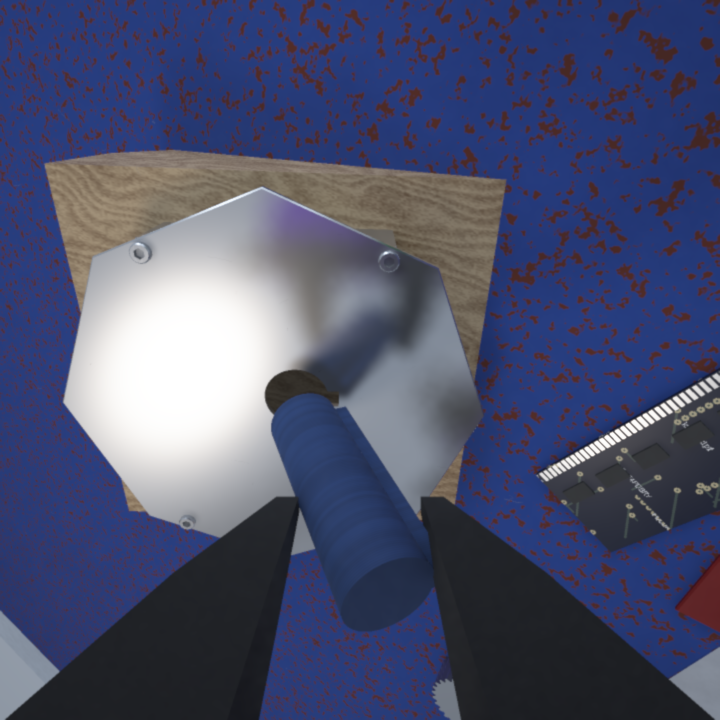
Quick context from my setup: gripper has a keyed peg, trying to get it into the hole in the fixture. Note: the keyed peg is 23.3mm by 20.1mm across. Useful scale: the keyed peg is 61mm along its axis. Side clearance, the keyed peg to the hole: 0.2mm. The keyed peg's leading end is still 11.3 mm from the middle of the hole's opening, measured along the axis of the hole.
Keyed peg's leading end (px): (304, 422)
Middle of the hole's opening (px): (296, 397)
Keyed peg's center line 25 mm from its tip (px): (330, 476)
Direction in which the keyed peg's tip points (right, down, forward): [-0.37, -0.45, 0.82]
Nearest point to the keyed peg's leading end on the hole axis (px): (291, 417)
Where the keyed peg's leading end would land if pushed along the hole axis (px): (308, 402)
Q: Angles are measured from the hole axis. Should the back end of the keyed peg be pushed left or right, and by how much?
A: Left, 22°
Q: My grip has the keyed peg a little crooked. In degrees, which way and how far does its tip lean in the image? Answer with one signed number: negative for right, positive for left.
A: 22°
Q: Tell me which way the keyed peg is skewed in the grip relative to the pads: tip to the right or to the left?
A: Left
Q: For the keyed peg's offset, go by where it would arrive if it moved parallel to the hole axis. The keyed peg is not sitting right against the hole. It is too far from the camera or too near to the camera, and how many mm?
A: Too far from the camera, by 0.8 mm.
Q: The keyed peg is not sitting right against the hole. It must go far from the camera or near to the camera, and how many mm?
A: Near to the camera, by 0.8 mm.
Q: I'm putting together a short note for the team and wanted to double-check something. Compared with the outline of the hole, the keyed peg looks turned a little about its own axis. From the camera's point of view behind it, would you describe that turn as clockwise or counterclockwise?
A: Counterclockwise
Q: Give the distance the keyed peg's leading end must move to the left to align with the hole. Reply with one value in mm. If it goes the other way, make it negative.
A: 3.9
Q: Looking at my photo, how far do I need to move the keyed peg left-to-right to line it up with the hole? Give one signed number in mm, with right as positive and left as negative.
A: -3.9 mm
